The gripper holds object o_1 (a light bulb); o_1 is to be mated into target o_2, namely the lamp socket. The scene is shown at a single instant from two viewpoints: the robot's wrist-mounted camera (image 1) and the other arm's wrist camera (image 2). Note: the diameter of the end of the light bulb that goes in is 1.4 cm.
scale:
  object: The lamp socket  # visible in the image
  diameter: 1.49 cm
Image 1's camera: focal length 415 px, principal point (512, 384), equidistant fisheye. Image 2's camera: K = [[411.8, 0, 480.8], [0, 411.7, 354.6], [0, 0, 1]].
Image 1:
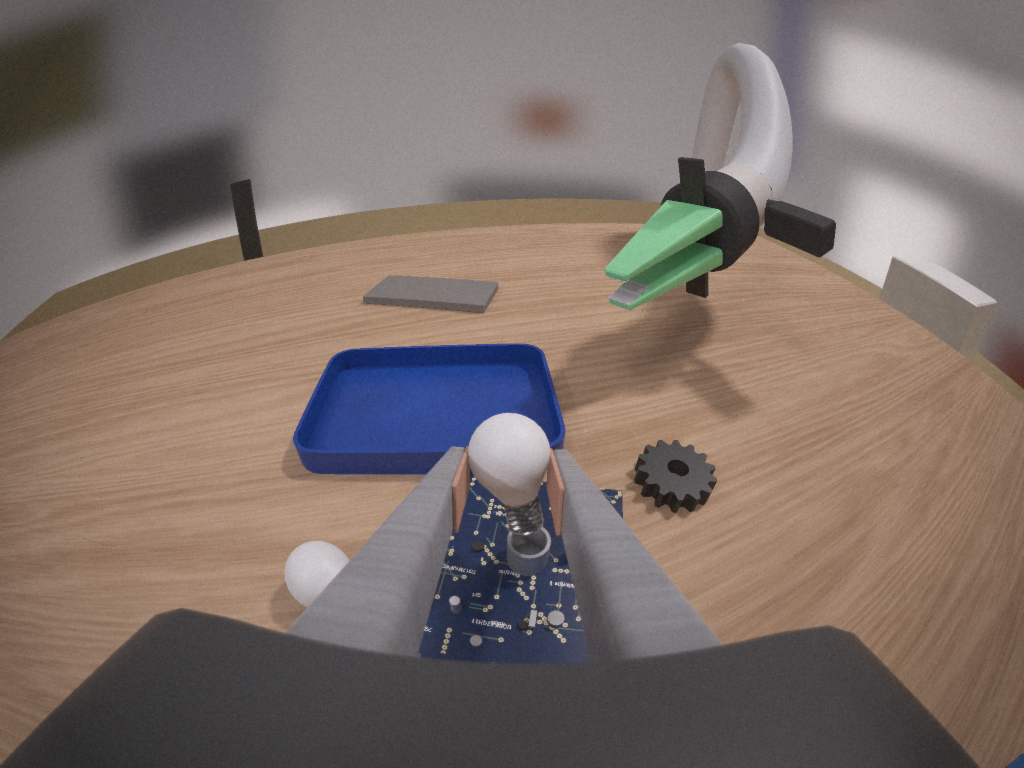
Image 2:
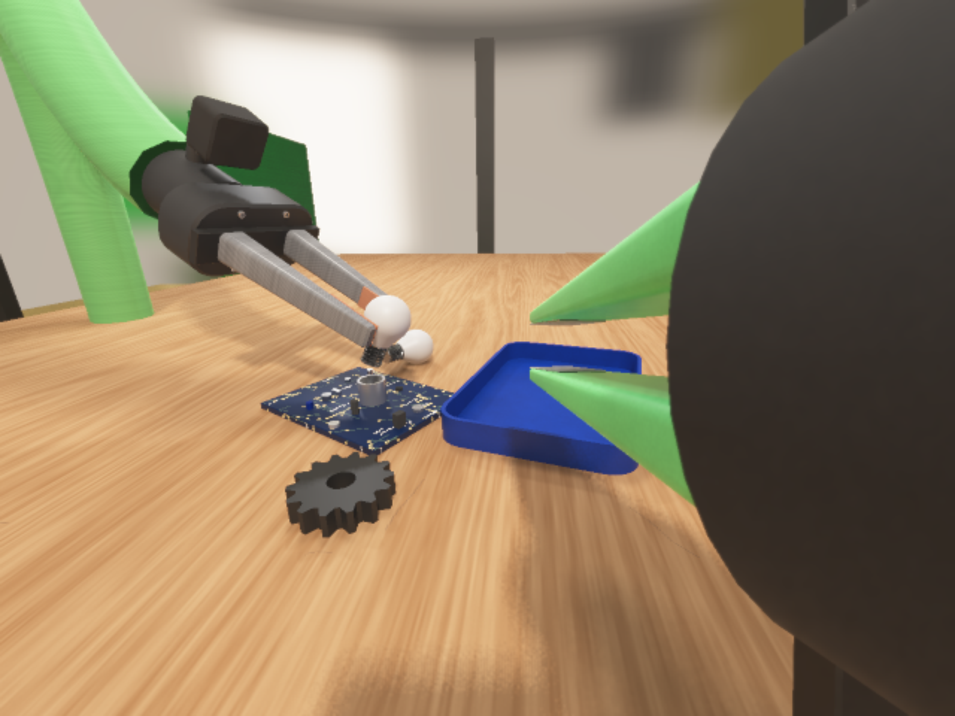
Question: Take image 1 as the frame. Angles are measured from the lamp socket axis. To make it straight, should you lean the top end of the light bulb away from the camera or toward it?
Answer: toward
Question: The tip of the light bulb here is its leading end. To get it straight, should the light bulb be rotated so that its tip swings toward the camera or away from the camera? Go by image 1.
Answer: Away from the camera
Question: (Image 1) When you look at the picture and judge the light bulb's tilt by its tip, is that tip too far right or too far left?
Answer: The tip is too far right.
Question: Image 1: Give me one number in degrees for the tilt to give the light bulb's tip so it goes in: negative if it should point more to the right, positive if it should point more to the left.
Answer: +16°
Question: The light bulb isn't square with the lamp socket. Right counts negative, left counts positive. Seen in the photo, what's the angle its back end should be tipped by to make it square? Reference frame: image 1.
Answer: -16°
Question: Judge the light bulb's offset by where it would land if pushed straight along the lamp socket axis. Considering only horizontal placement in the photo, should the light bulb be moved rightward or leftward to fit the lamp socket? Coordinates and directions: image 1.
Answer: It should be moved rightward.
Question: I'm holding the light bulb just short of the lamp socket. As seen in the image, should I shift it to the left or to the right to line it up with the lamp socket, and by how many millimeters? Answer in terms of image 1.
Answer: To the right, 1.4 mm
